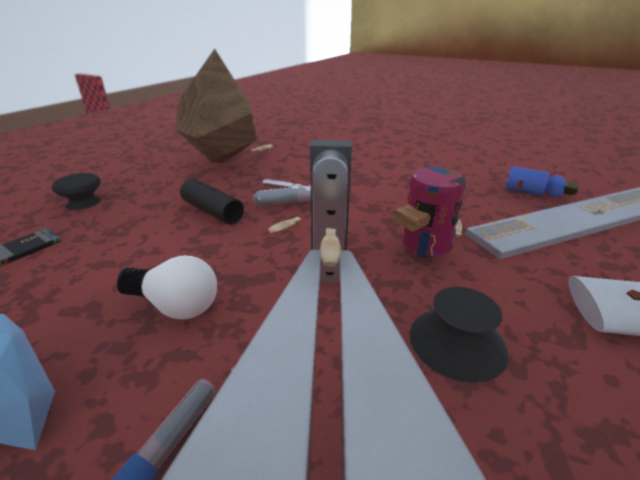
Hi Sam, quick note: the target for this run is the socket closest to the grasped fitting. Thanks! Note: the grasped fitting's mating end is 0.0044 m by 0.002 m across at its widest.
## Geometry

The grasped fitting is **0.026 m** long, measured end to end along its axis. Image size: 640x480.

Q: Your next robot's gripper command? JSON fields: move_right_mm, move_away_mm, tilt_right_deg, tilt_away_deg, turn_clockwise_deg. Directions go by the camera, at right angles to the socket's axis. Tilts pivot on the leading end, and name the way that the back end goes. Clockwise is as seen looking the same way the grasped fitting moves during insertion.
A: {"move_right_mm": 0.0, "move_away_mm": 0.0, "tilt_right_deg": 0, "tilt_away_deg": 0, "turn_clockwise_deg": 0}
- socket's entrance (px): (331, 212)
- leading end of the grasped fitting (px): (330, 230)
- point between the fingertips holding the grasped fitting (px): (330, 253)
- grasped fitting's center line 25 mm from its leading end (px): (330, 262)
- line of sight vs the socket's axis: 28°
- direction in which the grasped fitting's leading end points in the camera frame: [0.02, -0.52, 0.85]
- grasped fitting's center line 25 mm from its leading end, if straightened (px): (330, 262)
